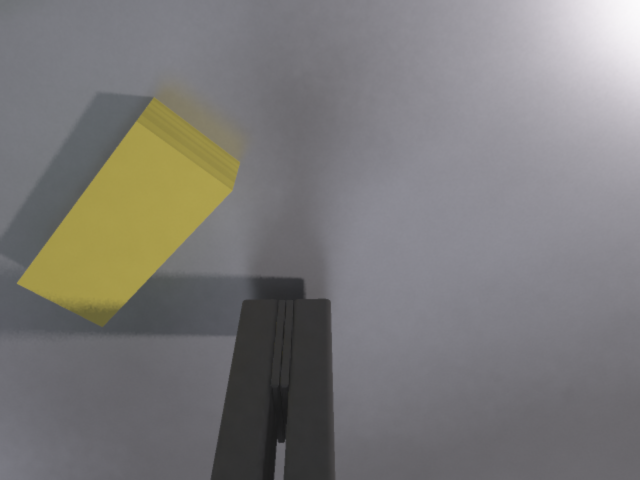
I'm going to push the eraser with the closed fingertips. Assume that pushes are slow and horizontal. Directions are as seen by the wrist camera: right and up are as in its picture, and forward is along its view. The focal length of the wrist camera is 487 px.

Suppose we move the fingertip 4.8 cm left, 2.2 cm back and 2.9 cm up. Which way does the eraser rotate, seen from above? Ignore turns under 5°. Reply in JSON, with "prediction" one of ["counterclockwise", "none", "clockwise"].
{"prediction": "clockwise"}
